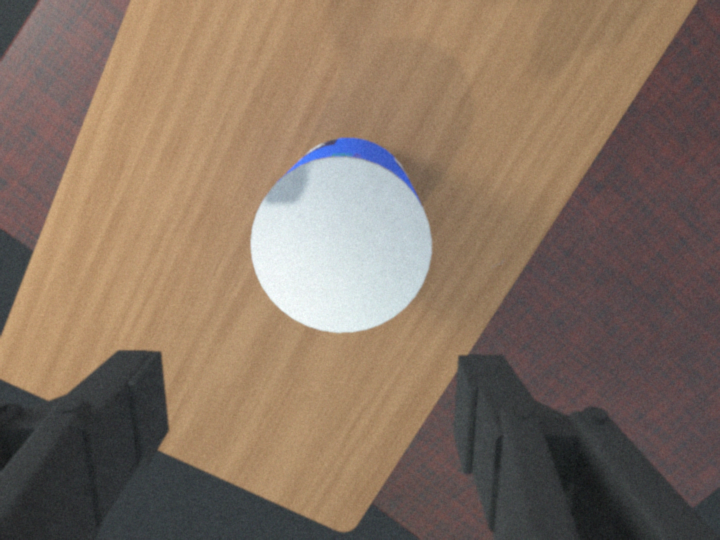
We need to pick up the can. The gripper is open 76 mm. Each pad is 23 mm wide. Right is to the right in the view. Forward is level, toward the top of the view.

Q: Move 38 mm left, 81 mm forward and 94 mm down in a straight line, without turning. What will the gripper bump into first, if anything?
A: Nothing
